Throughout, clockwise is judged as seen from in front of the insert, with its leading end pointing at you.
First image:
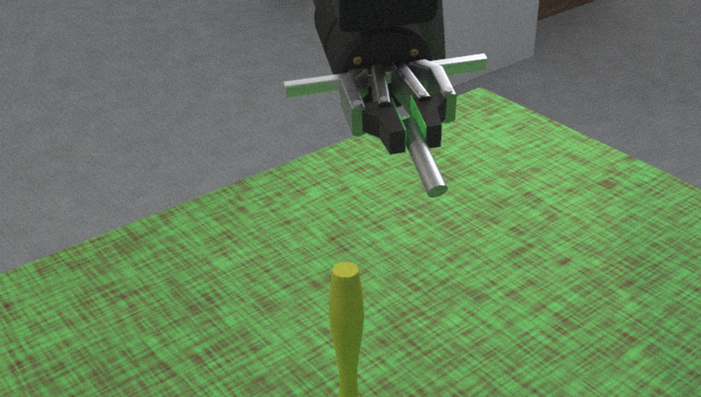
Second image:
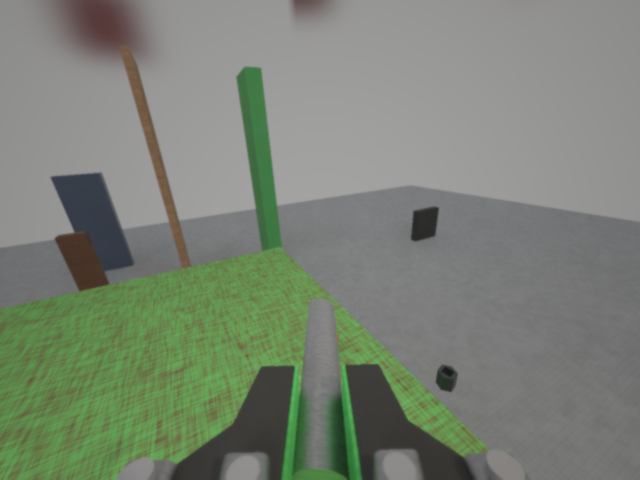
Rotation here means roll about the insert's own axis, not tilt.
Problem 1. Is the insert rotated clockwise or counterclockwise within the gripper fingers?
Counterclockwise
